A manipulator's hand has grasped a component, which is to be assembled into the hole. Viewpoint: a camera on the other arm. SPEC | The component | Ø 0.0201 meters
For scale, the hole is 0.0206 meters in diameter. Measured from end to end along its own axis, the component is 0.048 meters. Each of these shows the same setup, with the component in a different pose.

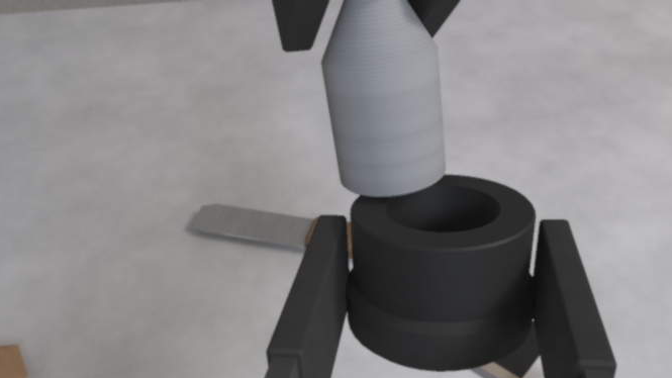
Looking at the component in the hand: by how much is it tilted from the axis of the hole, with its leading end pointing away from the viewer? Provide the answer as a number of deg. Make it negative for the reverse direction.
2

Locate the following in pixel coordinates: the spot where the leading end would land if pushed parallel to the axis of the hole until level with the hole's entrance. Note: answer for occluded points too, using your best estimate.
(393, 184)

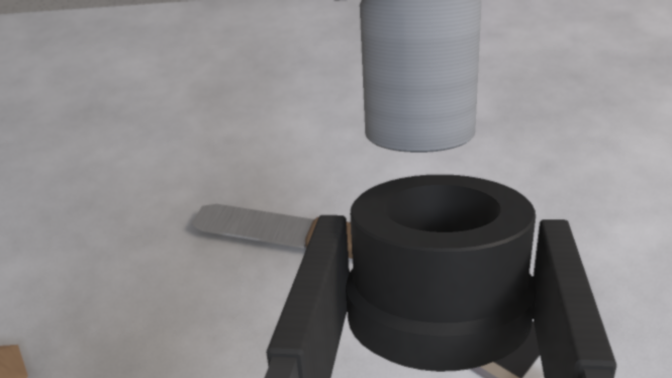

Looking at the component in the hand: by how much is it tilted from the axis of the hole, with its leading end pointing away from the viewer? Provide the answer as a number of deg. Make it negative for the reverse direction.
1

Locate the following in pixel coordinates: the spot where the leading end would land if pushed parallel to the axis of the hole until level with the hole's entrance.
(419, 184)

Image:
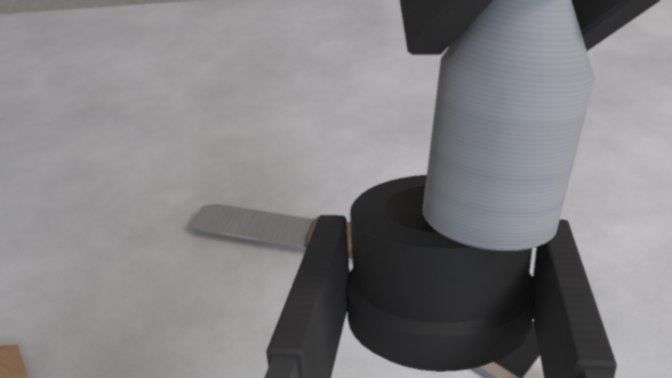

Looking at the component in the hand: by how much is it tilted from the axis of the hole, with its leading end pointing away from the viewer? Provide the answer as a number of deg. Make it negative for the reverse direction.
1

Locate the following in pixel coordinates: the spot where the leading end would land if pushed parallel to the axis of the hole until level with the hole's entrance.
(486, 250)
